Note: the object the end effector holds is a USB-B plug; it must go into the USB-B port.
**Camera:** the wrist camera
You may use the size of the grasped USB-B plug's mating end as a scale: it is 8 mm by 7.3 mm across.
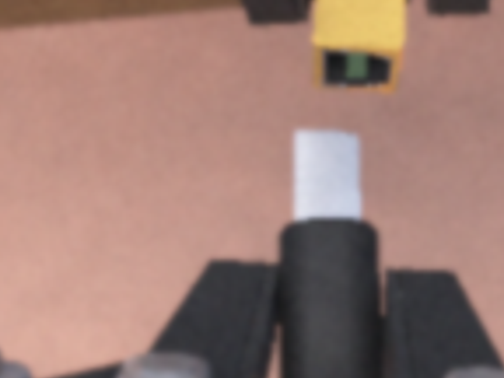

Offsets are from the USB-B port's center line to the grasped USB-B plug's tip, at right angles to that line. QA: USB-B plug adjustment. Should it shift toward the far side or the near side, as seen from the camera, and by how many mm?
Near side, 4.5 mm
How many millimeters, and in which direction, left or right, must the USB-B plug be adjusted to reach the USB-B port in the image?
3.1 mm, right
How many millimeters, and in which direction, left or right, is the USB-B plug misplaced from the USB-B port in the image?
3.1 mm, left
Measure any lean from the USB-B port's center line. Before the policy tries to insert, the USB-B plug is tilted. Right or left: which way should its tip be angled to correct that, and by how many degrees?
Right, 4 degrees
